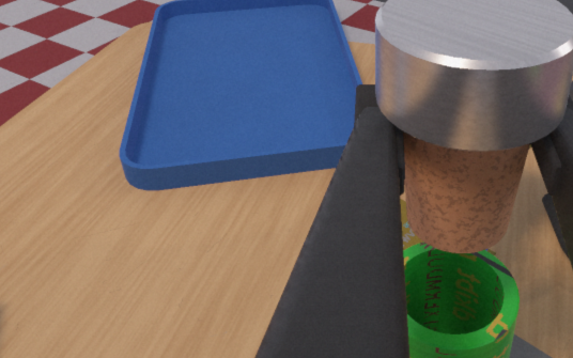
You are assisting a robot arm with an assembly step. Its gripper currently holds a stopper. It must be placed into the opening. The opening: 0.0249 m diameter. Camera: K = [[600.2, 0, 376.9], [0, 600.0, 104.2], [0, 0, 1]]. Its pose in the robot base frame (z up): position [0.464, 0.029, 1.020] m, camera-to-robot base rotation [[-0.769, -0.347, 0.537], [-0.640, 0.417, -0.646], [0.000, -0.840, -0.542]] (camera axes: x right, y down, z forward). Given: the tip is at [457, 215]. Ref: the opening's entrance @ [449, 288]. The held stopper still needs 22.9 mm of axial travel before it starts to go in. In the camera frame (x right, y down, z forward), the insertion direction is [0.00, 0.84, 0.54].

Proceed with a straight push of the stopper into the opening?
Yes. It's lined up and straight, so slide it straight in.
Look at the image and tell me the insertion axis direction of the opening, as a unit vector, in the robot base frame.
[0.00, 0.00, -1.00]
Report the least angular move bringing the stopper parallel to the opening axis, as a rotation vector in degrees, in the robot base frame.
[0, 0, 0]
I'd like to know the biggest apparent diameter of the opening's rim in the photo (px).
108 px
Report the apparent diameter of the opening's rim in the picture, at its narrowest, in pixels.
84 px
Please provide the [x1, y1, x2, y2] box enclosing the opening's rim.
[396, 248, 503, 334]
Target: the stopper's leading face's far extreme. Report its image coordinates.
[460, 183]
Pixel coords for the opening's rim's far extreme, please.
[453, 249]
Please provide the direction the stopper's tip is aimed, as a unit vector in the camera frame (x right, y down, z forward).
[0.00, 0.84, 0.54]
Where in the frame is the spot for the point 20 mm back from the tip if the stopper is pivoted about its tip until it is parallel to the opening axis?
[464, 139]
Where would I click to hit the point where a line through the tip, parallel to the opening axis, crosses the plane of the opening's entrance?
[450, 288]
